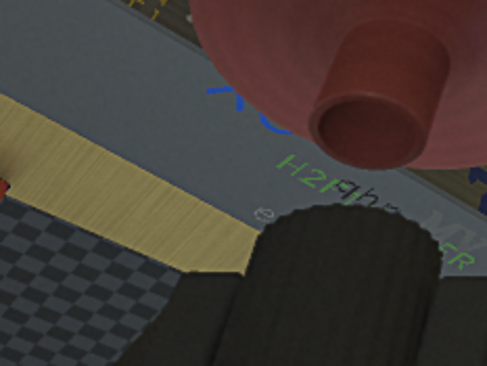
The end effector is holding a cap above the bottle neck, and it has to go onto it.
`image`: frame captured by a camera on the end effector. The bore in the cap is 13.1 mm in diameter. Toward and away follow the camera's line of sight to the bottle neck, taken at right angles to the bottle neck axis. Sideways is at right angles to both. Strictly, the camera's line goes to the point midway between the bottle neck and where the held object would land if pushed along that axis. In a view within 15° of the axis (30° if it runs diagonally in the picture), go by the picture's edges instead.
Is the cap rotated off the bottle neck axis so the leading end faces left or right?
left
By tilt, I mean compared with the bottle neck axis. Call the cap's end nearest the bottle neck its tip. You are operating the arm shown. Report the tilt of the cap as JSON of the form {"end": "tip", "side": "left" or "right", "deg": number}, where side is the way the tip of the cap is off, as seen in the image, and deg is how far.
{"end": "tip", "side": "left", "deg": 5}
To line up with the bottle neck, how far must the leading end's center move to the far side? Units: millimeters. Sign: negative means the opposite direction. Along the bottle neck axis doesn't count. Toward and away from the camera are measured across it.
-5.8
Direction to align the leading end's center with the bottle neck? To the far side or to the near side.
near side
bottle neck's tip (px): [366, 133]
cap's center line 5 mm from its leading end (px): [335, 309]
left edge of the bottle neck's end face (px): [308, 117]
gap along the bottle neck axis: 8.8 mm
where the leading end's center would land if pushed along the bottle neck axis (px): [379, 173]
